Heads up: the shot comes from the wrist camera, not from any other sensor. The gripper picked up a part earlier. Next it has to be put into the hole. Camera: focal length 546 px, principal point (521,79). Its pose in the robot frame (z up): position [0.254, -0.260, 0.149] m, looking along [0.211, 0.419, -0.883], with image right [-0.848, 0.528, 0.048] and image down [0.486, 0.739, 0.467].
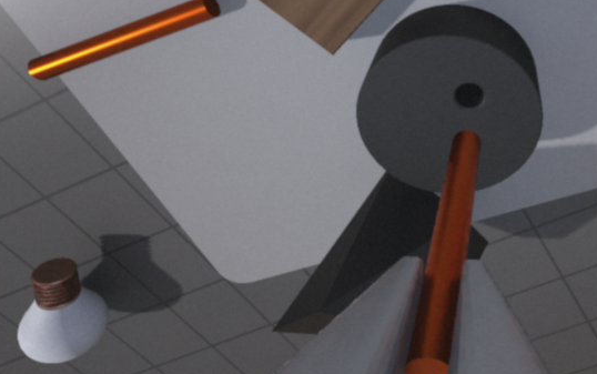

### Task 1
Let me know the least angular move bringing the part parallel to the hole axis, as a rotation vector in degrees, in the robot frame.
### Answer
[-1, -3, 0]
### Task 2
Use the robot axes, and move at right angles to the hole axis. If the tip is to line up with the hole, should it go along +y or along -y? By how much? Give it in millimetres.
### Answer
0.0 mm
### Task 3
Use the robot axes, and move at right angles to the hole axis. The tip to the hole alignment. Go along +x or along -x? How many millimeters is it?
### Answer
+x, 0.2 mm
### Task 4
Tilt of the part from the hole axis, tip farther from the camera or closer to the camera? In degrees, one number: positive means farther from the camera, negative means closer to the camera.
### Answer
-1.0
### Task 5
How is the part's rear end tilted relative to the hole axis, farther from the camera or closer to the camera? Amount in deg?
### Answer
farther, 1.0°
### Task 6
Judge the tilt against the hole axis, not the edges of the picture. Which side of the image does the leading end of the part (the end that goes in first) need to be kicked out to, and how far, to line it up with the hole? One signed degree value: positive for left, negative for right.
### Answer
3.1°
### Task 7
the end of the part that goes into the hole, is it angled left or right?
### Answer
right
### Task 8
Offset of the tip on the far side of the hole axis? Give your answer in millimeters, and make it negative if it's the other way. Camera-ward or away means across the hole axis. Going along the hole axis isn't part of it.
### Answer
-0.1
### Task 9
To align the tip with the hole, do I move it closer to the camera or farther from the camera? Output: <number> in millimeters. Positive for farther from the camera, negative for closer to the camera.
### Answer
0.1
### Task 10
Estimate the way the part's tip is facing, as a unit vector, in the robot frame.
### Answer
[-0.05, 0.02, -1.00]
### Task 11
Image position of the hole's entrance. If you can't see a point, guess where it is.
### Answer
(469,96)
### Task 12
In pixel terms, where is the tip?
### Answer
(466,142)
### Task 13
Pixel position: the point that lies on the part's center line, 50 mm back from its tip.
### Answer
(434,335)
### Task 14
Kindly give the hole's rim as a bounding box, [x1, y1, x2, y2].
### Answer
[455, 84, 483, 109]
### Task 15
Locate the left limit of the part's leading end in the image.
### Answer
(452,141)
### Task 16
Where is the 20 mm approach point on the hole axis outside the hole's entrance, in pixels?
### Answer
(466,139)
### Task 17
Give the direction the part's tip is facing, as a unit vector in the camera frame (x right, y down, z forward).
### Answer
[0.01, -0.48, 0.88]
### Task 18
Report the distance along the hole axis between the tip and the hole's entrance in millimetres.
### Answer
21.3 mm
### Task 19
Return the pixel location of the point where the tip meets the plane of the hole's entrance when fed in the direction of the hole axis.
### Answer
(470,96)
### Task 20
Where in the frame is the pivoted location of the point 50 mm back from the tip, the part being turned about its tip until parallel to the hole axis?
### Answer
(453,333)
